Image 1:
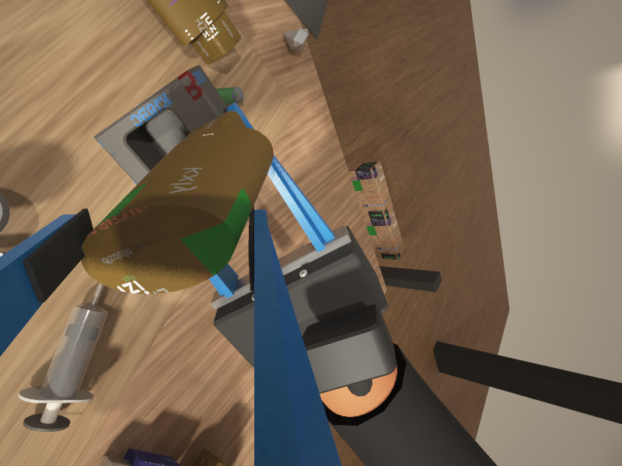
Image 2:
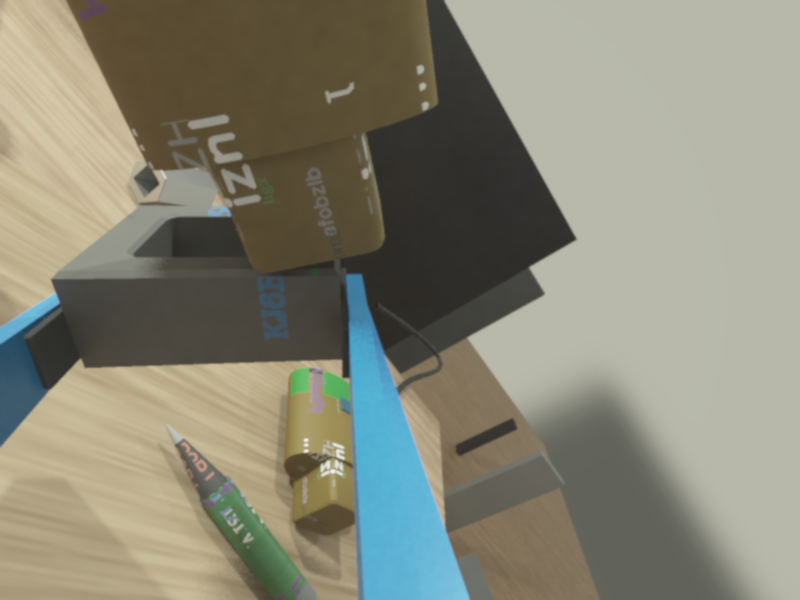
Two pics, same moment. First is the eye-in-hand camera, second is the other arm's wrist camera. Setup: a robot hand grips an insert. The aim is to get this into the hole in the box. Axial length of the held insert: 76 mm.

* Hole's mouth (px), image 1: (165, 148)
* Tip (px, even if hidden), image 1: (228, 145)
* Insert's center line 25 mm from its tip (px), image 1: (210, 171)
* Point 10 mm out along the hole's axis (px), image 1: (159, 155)
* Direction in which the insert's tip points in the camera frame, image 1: [0.13, -0.63, 0.77]
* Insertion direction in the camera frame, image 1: [-0.05, -0.51, 0.86]
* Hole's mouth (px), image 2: (211, 231)
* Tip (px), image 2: (323, 235)
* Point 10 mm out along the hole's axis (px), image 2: (204, 192)
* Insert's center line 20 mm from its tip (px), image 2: (296, 145)
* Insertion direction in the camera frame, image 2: [-0.04, 0.87, 0.49]
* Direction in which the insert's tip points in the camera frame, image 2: [0.19, 0.82, 0.54]
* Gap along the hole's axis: 0.0043 m
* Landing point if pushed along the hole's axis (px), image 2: (323, 253)
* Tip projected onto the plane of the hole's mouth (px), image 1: (230, 143)

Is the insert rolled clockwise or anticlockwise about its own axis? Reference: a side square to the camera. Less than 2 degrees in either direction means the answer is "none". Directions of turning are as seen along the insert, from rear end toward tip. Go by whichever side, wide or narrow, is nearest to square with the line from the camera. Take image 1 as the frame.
Clockwise

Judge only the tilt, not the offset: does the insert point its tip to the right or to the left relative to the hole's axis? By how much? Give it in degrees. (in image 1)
10 degrees right

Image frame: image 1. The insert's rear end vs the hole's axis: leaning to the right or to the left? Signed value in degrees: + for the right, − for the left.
-10

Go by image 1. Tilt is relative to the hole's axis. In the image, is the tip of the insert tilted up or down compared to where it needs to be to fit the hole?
up

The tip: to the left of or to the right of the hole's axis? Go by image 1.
Right

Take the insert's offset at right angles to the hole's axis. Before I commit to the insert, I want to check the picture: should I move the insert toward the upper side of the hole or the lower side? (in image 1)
Move it toward the lower side in the picture.

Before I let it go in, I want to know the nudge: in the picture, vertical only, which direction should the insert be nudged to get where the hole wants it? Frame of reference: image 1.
Down

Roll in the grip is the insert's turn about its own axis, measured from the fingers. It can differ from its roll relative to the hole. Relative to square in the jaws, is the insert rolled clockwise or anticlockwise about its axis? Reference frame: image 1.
Anticlockwise

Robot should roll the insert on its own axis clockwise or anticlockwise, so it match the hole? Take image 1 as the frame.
anticlockwise

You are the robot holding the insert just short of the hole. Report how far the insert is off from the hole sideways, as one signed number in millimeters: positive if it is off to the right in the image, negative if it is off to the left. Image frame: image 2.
+25.3 mm

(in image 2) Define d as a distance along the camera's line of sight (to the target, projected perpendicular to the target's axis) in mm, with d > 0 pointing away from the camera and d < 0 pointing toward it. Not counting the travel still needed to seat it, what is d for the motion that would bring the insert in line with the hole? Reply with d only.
18.3
